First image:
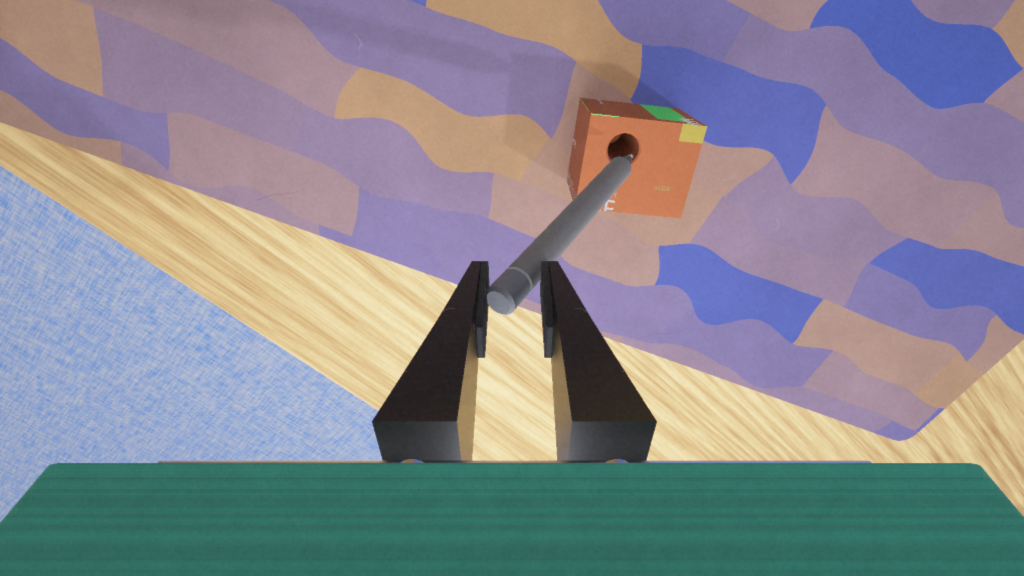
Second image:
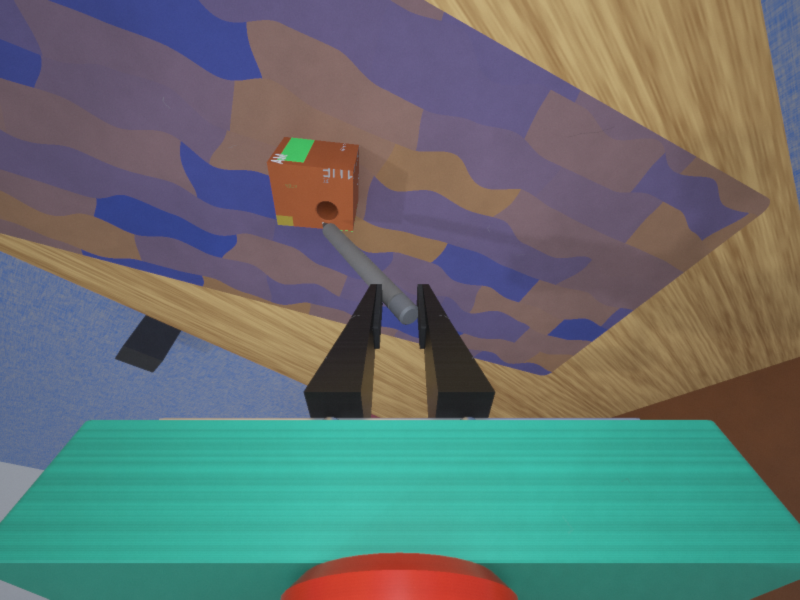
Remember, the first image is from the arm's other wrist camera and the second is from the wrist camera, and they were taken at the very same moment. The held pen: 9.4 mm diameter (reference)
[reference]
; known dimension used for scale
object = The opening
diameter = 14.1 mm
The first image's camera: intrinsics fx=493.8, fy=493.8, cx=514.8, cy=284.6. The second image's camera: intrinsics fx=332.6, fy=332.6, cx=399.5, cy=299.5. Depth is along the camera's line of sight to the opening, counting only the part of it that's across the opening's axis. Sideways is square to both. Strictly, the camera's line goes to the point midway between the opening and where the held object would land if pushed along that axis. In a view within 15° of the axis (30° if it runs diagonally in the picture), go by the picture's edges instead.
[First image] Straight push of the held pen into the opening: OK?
No. Tilt the held pen's rear end 29 deg right and 8 deg up in the image, pivoting on its leading end. Then guide it straight in.
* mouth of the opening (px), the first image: (623, 149)
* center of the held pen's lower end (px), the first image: (631, 155)
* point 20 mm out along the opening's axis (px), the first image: (632, 161)
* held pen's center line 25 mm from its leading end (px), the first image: (610, 178)
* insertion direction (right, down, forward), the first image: [0.00, -0.49, 0.87]
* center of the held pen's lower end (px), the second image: (322, 222)
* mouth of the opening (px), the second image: (327, 211)
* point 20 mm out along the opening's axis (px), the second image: (322, 228)
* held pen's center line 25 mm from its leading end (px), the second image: (336, 237)
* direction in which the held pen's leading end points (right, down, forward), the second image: [-0.49, -0.51, 0.71]
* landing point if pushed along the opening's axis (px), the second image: (325, 212)
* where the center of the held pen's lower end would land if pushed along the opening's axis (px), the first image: (625, 147)

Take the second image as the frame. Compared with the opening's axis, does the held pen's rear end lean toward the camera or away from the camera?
toward

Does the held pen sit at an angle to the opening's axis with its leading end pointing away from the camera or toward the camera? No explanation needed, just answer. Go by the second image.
away
